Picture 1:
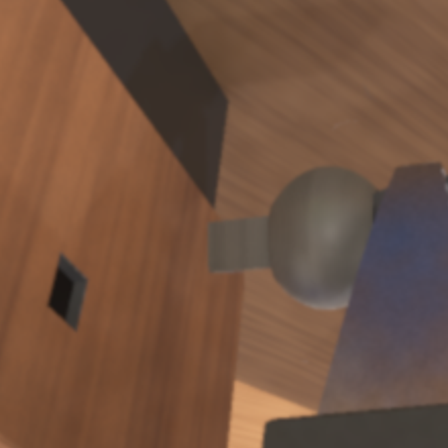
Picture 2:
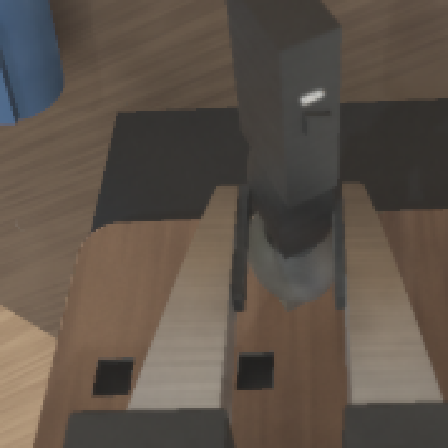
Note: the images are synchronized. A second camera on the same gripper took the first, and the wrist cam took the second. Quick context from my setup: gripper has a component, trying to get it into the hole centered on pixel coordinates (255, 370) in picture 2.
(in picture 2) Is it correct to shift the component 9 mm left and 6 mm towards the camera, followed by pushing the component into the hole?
No. Tilt the component's tail end 4° away from the camera, pivoting on its tip. Twist it 28° clockwise, as seen from its tail end. Then make that move, and guide it straight in.
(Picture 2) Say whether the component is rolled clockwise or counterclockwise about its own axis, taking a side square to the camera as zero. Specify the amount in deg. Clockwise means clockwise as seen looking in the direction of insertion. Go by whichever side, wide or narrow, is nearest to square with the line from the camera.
counterclockwise, 25°
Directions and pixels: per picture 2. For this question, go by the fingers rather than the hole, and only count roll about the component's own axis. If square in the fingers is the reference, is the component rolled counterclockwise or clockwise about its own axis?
counterclockwise
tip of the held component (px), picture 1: [216, 248]
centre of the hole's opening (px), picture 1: [68, 292]
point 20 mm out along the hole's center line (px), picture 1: [239, 261]
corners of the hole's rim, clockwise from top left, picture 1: [60, 253], [87, 280], [76, 331], [47, 305]
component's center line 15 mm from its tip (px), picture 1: [337, 235]
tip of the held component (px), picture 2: [294, 290]
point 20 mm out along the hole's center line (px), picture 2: [242, 314]
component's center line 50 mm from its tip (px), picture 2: [285, 105]
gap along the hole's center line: 13 mm
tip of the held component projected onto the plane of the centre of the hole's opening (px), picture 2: [299, 328]
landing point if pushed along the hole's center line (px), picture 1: [112, 266]
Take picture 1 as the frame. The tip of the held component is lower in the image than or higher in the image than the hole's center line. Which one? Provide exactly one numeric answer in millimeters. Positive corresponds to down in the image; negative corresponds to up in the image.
-2
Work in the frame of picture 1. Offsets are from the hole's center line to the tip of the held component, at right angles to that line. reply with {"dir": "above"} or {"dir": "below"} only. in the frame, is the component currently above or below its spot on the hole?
{"dir": "above"}
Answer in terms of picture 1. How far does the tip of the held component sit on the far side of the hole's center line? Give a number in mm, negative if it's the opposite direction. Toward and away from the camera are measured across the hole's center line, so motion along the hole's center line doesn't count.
+10
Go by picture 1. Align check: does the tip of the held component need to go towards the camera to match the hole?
yes
